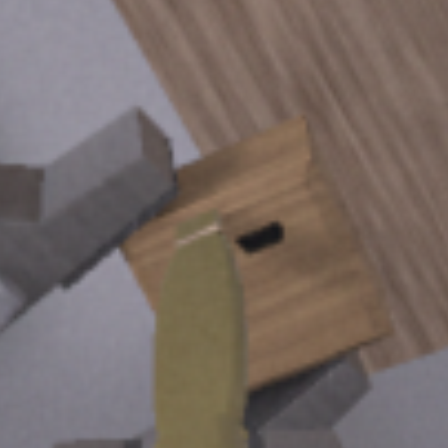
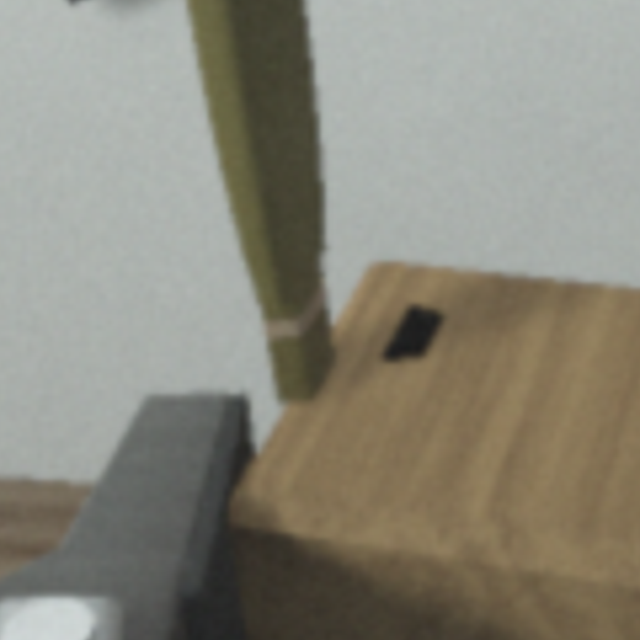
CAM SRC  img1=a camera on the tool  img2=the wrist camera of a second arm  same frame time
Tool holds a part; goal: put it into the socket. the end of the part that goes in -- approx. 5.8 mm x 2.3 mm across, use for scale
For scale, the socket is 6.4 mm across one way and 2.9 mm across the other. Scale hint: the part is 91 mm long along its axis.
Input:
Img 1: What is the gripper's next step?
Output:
Shift the part 0.008 m right and 0.002 m to the far side. Then push it straight in.
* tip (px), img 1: [199, 223]
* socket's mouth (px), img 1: [261, 238]
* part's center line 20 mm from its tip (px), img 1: [200, 300]
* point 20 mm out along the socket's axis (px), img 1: [266, 319]
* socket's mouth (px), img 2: [414, 333]
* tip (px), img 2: [309, 378]
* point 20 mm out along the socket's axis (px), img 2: [382, 70]
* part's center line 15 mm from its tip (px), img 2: [277, 179]
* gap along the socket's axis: 0.000 m
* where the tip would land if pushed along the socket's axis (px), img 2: [309, 381]
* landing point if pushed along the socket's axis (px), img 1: [199, 222]
